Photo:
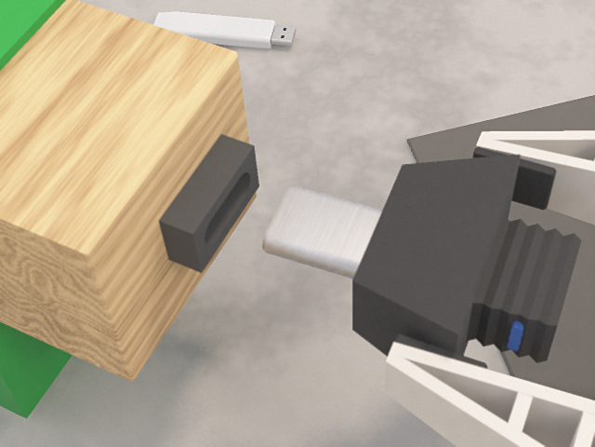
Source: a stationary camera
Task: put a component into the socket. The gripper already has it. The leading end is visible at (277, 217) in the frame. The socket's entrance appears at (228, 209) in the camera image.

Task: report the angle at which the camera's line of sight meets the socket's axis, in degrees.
68 degrees

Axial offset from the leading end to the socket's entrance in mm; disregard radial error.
9.8 mm

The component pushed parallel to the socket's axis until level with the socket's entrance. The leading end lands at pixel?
(234, 201)

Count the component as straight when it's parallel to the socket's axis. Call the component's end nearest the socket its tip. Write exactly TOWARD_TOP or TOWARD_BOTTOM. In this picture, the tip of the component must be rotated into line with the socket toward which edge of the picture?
TOWARD_TOP

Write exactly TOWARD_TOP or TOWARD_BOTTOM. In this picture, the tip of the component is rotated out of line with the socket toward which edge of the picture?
TOWARD_BOTTOM

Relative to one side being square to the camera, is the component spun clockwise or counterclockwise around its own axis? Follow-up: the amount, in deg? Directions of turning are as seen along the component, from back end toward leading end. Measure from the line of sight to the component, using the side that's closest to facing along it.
clockwise, 34 degrees

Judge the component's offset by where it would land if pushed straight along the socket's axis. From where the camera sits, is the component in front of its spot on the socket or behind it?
behind

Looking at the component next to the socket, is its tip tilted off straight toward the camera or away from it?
Its tip is tilted off toward the camera.

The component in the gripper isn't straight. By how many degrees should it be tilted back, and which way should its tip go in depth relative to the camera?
3°, tip away from the camera

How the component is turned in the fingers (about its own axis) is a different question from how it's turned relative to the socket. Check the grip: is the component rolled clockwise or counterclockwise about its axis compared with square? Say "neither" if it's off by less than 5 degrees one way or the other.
neither

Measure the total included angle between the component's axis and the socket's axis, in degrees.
5 degrees
